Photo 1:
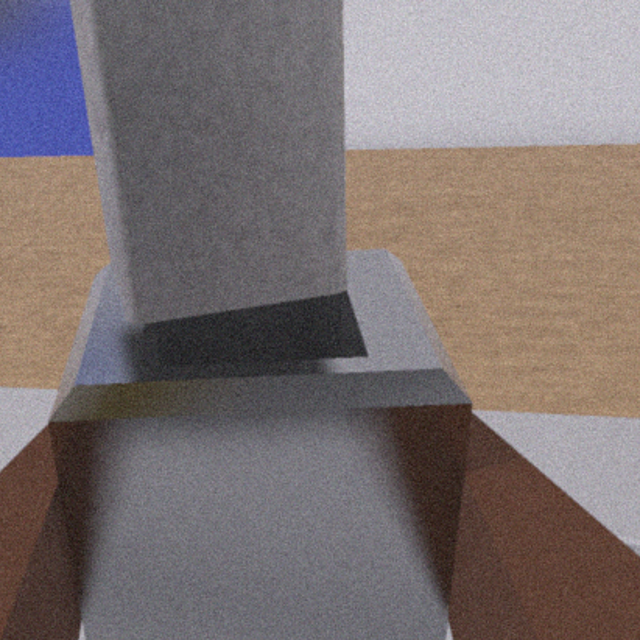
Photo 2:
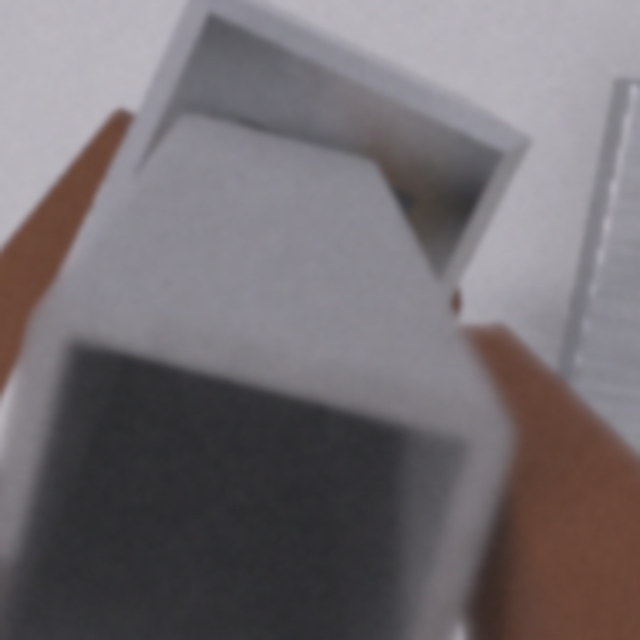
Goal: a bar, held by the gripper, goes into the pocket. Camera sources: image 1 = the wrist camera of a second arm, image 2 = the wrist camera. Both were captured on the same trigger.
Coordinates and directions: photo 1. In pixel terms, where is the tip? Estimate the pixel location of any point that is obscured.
[219, 271]
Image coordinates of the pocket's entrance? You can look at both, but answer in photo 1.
[249, 316]
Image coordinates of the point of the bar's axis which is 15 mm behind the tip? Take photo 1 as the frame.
[205, 108]
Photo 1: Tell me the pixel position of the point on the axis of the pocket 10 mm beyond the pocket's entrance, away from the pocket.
[245, 216]
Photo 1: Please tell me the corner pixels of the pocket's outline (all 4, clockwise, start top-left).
[151, 284], [341, 274], [369, 356], [136, 367]
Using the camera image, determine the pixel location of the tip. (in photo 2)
[254, 238]
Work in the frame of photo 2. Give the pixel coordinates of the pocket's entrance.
[275, 249]
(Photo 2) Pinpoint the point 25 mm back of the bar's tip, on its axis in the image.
[250, 276]
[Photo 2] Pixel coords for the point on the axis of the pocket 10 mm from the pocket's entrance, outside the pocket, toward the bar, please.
[278, 265]
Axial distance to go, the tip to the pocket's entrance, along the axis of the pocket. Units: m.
0.0046 m
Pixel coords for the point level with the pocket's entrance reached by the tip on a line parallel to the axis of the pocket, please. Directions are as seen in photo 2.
[253, 232]
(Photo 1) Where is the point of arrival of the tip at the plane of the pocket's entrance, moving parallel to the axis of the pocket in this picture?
[222, 315]
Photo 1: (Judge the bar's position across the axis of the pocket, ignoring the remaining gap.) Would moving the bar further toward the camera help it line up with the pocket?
Yes
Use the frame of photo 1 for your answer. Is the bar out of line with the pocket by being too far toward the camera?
No
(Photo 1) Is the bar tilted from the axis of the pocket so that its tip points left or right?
right
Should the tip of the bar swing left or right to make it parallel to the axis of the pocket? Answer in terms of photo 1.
left
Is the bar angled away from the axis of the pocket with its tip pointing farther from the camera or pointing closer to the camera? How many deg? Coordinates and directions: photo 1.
0.2° closer
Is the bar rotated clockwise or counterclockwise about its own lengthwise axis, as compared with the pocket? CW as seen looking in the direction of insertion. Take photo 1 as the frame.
counterclockwise
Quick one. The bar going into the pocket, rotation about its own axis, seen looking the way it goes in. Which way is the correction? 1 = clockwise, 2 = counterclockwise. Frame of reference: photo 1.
1
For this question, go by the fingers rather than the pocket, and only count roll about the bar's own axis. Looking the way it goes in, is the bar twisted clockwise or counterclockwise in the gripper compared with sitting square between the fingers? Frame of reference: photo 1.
It's twisted clockwise in the gripper.
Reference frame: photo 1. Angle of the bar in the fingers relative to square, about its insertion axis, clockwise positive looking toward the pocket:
+17.5°
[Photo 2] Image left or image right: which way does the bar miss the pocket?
Image left
